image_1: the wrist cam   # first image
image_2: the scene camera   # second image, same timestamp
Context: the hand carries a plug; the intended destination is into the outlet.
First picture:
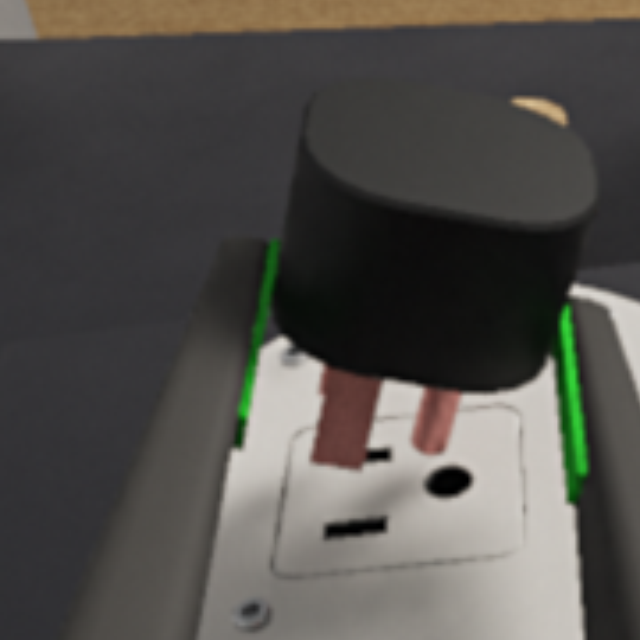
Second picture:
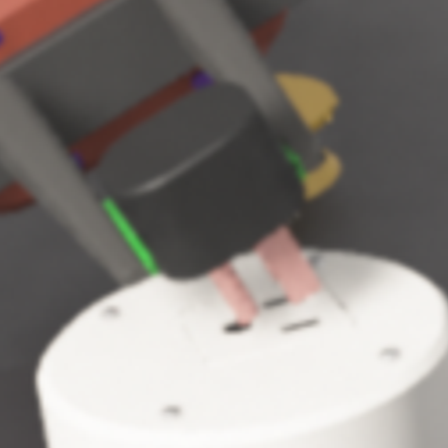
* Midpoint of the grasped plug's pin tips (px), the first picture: (380, 437)
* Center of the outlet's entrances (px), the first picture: (400, 486)
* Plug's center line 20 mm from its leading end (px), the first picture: (413, 305)
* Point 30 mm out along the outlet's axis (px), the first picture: (352, 283)
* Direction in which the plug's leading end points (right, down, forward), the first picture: [-0.20, 0.80, 0.56]
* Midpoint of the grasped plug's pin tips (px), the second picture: (275, 299)
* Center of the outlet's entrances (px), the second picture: (266, 319)
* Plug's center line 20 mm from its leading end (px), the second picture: (227, 221)
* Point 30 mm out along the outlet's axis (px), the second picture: (246, 178)
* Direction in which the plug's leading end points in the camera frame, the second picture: [0.40, 0.81, 0.43]
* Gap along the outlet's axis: 5 mm
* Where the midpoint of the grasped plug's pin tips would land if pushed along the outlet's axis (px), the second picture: (279, 324)
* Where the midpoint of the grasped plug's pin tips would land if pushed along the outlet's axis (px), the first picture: (388, 470)
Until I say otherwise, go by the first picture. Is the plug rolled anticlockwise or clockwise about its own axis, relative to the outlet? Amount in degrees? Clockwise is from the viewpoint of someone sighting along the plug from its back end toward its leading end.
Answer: 1 deg anticlockwise
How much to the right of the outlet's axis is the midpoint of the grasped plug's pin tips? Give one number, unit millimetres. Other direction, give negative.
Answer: -1
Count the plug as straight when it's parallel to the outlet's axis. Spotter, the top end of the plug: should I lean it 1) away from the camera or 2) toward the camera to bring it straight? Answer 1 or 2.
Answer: 1
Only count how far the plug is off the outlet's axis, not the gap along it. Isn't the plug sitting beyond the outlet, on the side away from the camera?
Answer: Yes
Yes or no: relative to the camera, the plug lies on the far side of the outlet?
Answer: Yes
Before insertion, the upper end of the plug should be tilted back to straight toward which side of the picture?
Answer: Left
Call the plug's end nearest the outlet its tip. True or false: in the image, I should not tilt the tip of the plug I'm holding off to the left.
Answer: True
